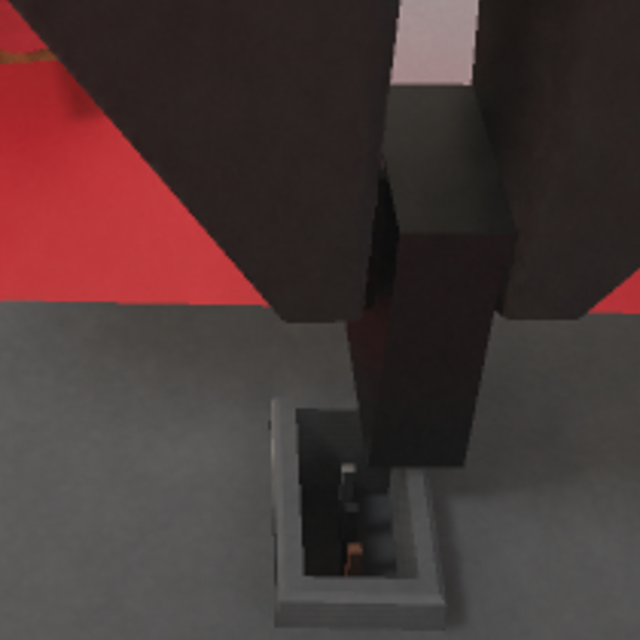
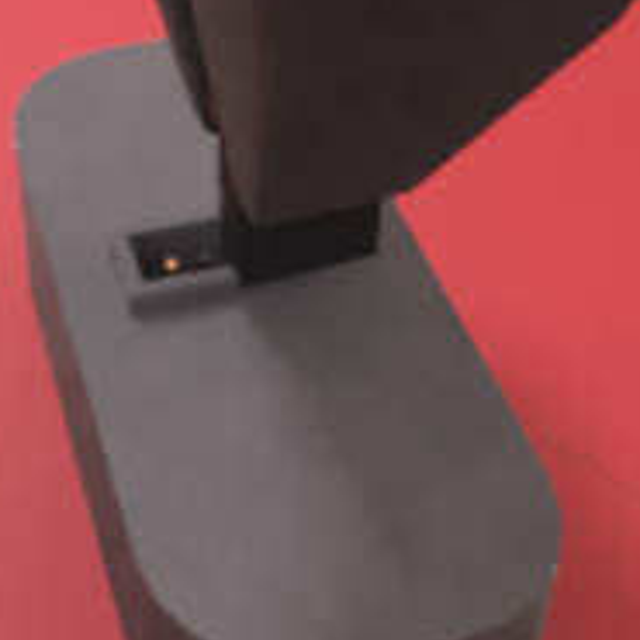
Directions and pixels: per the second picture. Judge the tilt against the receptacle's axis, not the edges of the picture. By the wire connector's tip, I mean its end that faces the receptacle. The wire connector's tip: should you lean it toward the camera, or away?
toward
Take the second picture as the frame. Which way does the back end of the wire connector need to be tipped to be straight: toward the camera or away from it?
The back end needs to be tipped away from the camera.
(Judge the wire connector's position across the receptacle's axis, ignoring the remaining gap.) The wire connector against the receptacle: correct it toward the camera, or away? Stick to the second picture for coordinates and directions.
away
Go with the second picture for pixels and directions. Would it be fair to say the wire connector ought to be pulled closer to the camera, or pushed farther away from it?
pushed
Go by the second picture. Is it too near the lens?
Yes
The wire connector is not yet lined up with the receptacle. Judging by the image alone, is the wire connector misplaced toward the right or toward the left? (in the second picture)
Toward the right
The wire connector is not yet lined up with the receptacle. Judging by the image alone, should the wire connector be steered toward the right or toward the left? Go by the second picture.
Toward the left
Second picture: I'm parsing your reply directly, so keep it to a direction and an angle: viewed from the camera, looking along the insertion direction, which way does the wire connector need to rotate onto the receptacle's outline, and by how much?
clockwise 3°
